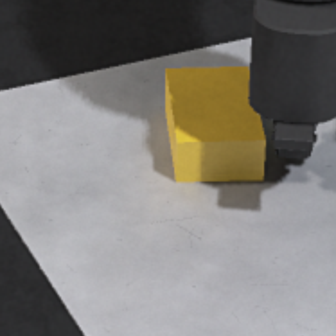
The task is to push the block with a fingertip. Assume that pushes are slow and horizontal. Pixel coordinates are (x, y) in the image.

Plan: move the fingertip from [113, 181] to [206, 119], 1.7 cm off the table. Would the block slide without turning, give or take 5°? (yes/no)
no
